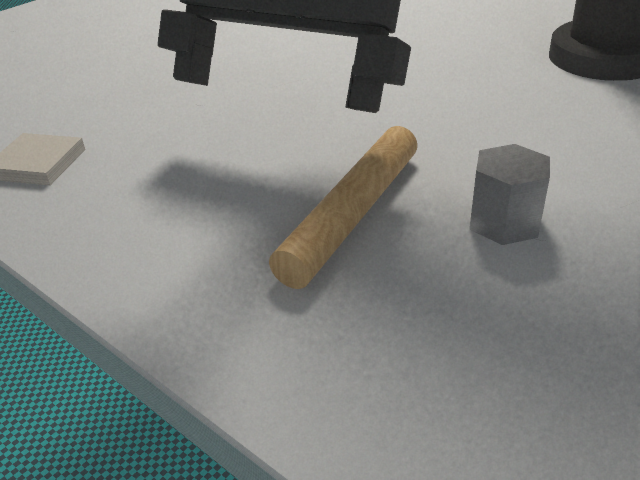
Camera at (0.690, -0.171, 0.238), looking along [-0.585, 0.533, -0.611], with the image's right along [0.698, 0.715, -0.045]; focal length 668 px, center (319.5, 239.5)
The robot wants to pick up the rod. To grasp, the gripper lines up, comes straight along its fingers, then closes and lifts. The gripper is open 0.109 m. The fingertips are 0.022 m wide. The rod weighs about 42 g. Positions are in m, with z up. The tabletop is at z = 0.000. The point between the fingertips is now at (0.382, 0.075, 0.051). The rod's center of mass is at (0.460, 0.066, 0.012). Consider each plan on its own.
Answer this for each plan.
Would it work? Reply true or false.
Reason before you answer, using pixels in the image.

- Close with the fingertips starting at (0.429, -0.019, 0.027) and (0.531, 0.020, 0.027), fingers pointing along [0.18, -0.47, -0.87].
Open fingertips: (201, 221) and (391, 268)
Their height above the table: 0.027 m
Way in: clear.
The fingers overlap it by 0.004 m from their tips.
They meet a corner or a slope.
That's too steep for friction to hold.
Answer: false

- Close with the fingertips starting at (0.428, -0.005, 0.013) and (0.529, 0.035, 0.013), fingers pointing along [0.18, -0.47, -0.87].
Open fingertips: (224, 229) and (408, 274)
Their height above the table: 0.013 m
Way in: clear.
The fingers overlap it by 0.020 m from their tips.
Width at the pads: 0.024 m
Once gripped, the pads press on it about 5° from head-on.
Weight: about 42 g
Center of mass: (351, 198)
The pads can hold that.
Answer: true

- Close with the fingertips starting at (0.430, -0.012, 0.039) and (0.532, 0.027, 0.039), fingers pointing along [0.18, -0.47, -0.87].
Open fingertips: (209, 197) and (403, 242)
Their height above the table: 0.039 m
Way in: clear.
Between the pads: nothing. They close 0.011 m short of it.
Answer: false

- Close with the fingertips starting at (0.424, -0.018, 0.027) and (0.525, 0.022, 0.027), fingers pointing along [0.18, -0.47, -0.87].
Open fingertips: (198, 215) and (385, 261)
Their height above the table: 0.027 m
Way in: clear.
The fingers overlap it by 0.003 m from their tips.
They meet a corner or a slope.
That's too steep for friction to hold.
Answer: false

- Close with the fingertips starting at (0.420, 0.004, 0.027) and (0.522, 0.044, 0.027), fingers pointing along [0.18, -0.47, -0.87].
Open fingertips: (225, 196) and (408, 237)
Their height above the table: 0.027 m
Way in: clear.
The fingers overlap it by 0.003 m from their tips.
They meet a corner or a slope.
That's too steep for friction to hold.
Answer: false
